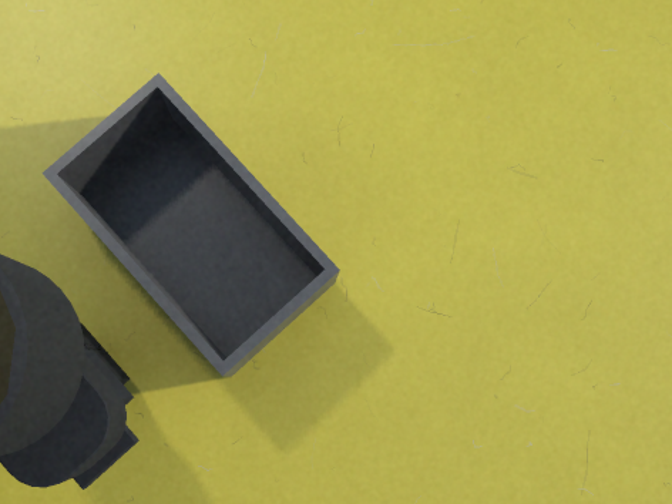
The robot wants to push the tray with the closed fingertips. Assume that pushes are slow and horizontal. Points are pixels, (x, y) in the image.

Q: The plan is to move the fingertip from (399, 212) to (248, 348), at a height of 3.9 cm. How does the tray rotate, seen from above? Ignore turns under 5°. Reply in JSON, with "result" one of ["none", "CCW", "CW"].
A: {"result": "CW"}
